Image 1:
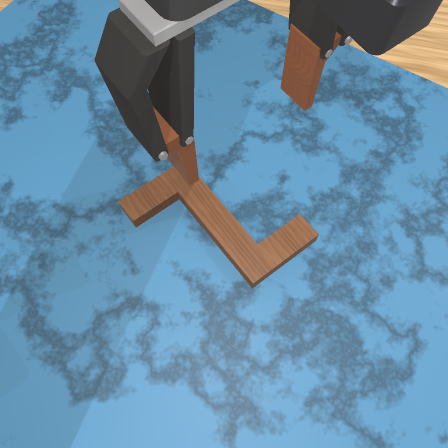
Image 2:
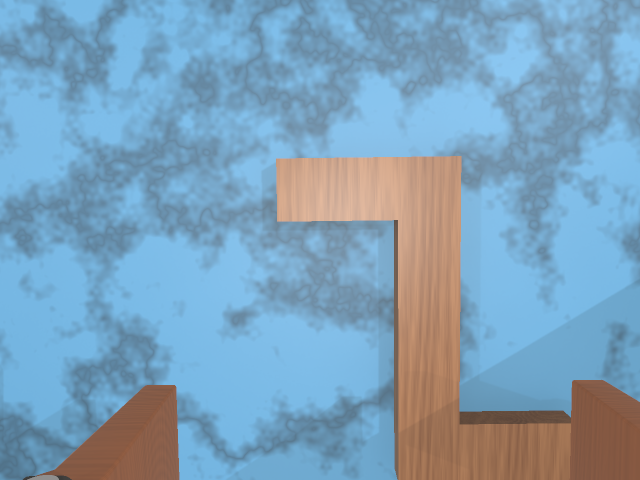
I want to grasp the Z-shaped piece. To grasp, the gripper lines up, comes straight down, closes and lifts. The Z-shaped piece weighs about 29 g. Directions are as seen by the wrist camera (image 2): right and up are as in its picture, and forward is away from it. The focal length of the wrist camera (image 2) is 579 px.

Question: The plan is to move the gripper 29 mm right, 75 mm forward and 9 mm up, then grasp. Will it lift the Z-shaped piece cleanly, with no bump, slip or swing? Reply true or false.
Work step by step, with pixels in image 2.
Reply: Open fingertips: [318, 335] and [559, 332]
Their height above the table: 15 mm
Way in: clear.
Between the pads: nothing. They close 3 mm short of it.
Answer: false
